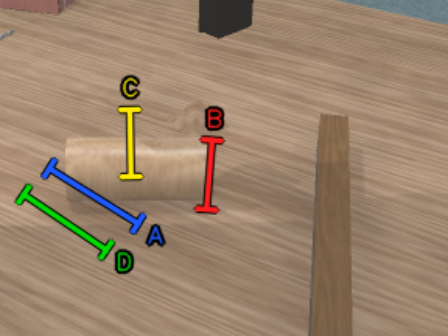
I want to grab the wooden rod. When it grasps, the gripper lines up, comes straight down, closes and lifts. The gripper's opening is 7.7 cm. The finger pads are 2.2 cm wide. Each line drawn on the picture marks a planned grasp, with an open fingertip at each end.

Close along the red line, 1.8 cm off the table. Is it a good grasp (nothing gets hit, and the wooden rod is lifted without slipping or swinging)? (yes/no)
yes
